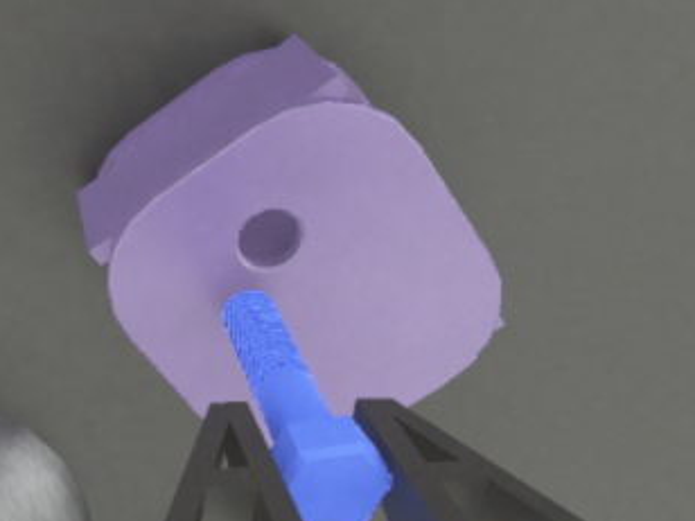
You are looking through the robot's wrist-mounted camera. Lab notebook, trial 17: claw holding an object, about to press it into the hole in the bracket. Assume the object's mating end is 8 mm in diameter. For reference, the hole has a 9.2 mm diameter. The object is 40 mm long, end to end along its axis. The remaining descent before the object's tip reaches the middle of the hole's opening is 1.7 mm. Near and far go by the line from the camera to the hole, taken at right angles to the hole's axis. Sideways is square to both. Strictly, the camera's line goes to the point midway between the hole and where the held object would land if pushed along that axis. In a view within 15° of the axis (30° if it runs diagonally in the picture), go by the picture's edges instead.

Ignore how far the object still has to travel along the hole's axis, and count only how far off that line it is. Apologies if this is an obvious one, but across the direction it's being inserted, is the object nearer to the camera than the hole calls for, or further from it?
further

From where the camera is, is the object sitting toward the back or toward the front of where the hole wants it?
back

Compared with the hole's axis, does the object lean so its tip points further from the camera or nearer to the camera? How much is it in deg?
0 deg

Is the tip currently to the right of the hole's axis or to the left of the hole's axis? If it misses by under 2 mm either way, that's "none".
Left

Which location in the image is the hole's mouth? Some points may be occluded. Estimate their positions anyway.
(271, 241)

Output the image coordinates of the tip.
(248, 312)

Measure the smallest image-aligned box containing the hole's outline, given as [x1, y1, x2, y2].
[239, 212, 302, 269]

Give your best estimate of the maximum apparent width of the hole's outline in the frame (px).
66

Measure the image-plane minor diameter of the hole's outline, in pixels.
55

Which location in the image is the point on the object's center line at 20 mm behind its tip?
(285, 392)

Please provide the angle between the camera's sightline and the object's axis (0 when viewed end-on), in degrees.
34

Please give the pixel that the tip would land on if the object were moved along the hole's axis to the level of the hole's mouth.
(245, 306)
